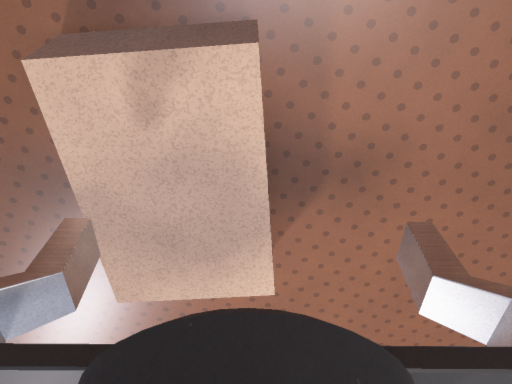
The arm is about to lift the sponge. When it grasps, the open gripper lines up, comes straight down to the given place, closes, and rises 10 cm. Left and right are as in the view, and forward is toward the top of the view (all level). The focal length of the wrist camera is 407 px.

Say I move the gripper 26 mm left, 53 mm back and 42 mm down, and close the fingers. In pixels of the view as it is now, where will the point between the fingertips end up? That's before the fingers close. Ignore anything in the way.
(196, 264)

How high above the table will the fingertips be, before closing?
13 mm

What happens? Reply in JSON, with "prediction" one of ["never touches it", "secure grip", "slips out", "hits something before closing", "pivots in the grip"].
{"prediction": "secure grip"}
